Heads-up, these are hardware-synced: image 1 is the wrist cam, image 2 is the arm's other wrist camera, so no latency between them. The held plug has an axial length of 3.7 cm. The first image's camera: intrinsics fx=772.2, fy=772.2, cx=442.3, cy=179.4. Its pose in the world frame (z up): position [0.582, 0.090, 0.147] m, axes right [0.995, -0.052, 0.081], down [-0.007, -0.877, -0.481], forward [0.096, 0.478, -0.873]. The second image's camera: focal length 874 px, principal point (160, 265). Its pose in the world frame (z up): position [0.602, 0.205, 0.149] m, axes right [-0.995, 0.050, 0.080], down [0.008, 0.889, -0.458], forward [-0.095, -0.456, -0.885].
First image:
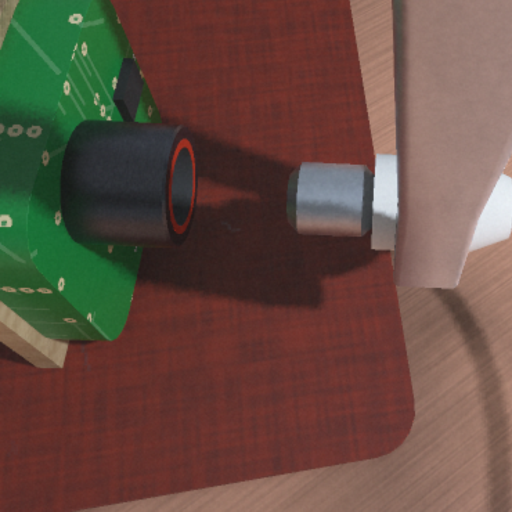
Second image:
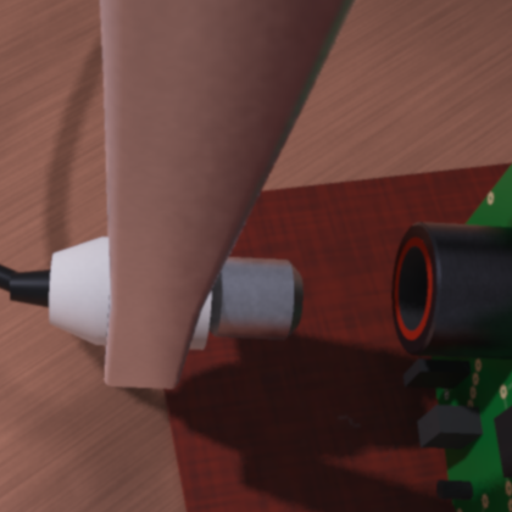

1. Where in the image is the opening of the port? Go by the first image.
(182, 186)

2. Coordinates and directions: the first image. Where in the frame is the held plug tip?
(290, 197)

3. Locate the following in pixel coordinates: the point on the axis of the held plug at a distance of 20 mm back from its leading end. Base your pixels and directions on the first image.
(410, 203)

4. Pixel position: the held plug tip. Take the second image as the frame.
(296, 300)

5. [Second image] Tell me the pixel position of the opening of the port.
(412, 288)

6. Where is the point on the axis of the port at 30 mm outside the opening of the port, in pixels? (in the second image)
(212, 278)

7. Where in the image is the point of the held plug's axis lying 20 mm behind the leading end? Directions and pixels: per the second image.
(164, 294)

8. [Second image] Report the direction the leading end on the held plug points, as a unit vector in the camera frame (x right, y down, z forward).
[1.00, 0.05, 0.06]

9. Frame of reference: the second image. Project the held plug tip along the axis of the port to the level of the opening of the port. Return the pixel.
(404, 305)

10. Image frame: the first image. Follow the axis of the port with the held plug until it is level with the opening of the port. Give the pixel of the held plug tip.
(188, 192)

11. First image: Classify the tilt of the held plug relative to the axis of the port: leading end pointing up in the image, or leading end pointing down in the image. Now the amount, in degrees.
0°

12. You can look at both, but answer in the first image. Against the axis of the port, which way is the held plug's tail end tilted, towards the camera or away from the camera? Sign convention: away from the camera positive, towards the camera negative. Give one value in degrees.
0

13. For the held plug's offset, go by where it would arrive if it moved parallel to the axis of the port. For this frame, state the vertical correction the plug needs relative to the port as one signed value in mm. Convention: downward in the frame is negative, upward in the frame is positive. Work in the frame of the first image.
+1 mm

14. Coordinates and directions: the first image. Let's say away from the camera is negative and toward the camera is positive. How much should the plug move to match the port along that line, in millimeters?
+4 mm

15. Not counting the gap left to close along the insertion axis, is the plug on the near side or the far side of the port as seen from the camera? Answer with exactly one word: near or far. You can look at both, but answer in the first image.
far

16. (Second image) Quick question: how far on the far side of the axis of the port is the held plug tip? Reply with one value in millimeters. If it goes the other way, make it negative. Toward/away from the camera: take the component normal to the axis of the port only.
+3

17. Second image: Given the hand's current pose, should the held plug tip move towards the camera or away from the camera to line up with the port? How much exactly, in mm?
3 mm towards

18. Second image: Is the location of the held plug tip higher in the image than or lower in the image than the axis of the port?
lower
